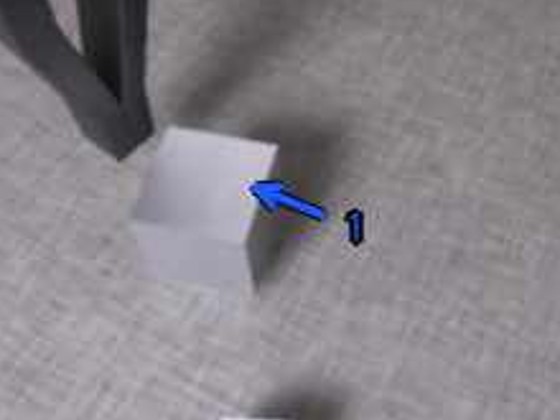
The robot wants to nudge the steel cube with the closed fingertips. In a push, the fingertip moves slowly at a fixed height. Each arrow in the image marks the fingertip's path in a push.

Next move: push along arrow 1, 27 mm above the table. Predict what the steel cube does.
It slides, and turns counterclockwise by about 20° (seen from above).
